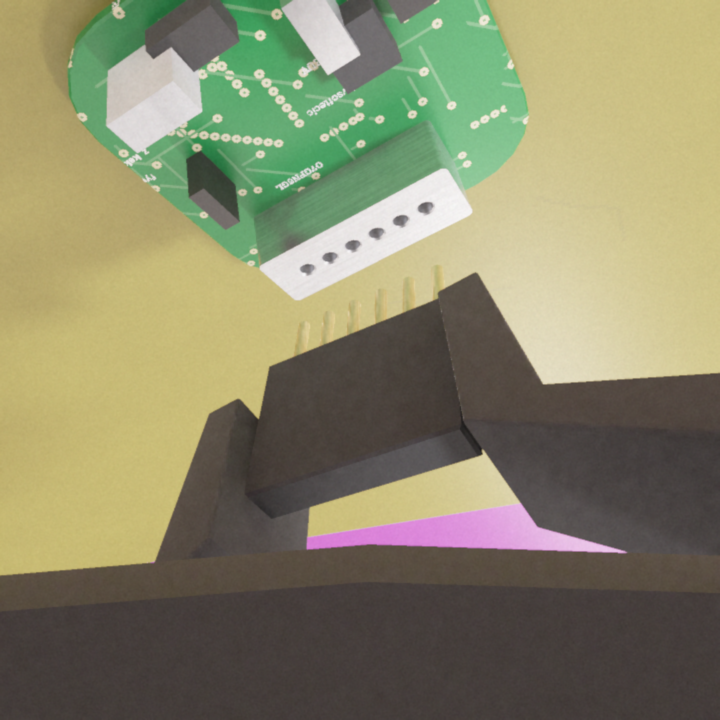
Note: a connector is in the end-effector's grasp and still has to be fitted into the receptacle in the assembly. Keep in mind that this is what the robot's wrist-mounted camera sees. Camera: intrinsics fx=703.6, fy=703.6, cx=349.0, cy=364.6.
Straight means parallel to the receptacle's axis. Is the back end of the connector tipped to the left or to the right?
left
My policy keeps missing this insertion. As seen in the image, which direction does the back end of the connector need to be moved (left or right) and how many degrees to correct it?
Right, 10 degrees
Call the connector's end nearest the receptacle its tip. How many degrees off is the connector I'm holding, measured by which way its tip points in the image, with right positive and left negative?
10°
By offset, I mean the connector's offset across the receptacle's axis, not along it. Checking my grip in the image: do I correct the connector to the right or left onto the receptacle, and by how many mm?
Right, 1.3 mm
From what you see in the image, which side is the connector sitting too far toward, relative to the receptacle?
The left
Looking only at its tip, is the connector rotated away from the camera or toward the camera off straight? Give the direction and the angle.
Away from the camera, 16°
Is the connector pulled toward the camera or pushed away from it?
pulled
